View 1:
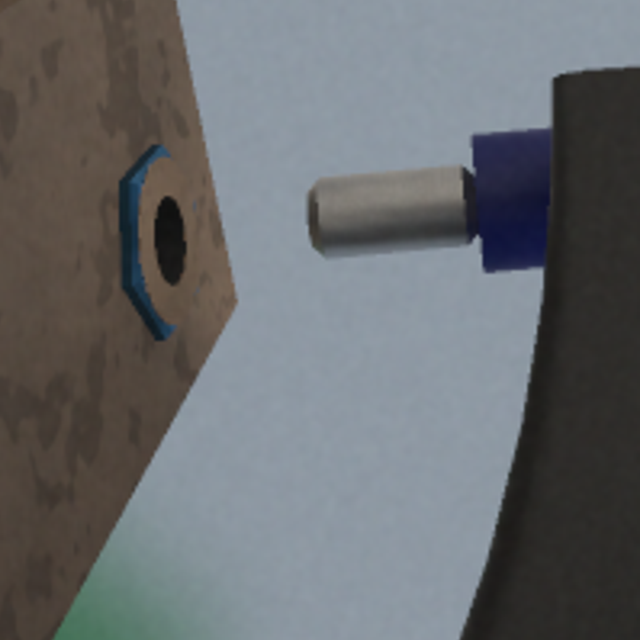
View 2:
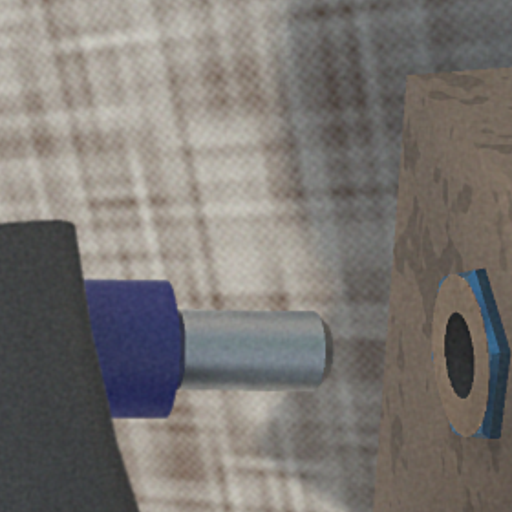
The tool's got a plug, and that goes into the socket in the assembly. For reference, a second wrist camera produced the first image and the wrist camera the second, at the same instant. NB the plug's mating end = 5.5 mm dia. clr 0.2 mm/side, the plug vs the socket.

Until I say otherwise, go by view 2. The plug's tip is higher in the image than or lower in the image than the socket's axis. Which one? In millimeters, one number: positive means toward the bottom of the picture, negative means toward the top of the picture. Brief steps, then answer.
Tip at [324, 351], socket at [459, 355]
Gap along the axis ≈ 9.2 mm
Pushed straight in, it lands at [459, 341]
Its miss has a component of 14.3 px toward the top of the picture
Scale that way ≈ 14.66 px/mm
Offset = 14.3 / 14.66 = 1.0 mm
So: -1.0
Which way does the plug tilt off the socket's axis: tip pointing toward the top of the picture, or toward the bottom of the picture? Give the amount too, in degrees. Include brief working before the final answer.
Tip at [324, 351]
10 mm back along its center line: [179, 349]
If it were straight, that would be at [178, 362]
The difference has a component of 12.4 px toward the top of the picture
At about 14.71 px/mm, that's 12.4 / 14.71 = 0.8 mm
Its tail end leans asin(0.8 / 10) = 5° that way, so its tip points toward the bottom of the picture
So: 5° down
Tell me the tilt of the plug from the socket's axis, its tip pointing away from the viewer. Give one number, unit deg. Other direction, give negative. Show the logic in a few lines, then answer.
If it were straight, the plug would be seen about 77° from end-on
It's seen about 72° from end-on
Its tail end leans 77 - 72 = 5° toward the viewer, so its tip points away from the viewer
So: 5
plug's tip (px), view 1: [311, 219]
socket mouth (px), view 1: [170, 240]
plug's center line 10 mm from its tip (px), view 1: [462, 205]
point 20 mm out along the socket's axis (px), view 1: [472, 217]
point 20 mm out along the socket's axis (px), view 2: [167, 377]
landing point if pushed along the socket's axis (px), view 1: [173, 229]
